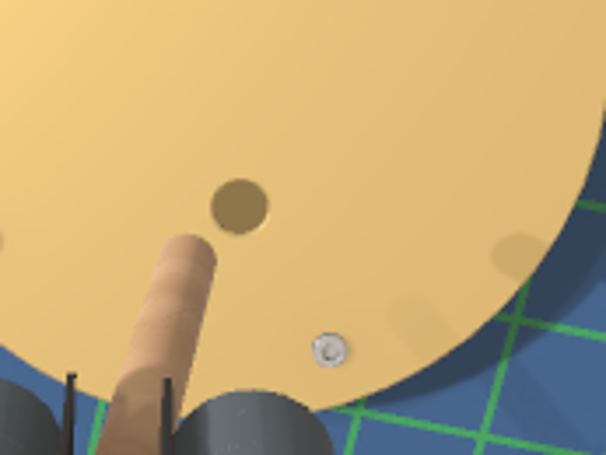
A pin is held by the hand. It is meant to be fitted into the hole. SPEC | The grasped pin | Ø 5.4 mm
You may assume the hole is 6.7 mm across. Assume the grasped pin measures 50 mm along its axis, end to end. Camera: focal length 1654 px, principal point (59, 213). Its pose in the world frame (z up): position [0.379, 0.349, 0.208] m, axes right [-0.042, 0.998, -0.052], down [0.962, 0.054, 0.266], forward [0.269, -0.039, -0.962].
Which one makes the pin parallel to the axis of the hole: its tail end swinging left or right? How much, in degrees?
8° right

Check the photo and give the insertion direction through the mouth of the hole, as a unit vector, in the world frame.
[0.00, 0.00, -1.00]

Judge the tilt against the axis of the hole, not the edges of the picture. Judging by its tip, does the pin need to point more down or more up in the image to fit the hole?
down

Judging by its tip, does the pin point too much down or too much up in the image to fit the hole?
up

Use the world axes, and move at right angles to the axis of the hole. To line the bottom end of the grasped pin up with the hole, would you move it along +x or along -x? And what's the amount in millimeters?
7 mm +x

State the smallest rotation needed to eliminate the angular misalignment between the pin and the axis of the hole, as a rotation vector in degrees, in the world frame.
[-8, -8, 0]

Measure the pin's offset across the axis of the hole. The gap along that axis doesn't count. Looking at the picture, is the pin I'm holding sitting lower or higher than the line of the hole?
higher

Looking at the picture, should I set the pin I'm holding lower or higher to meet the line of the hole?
lower

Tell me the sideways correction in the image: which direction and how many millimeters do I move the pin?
Right, 7 mm
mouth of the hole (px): (240, 208)
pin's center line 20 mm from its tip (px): (158, 361)
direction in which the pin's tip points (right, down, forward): [0.19, -0.39, 0.90]
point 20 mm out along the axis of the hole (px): (250, 256)
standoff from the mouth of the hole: 45 mm
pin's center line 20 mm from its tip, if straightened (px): (193, 332)
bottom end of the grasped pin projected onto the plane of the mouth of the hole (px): (179, 149)
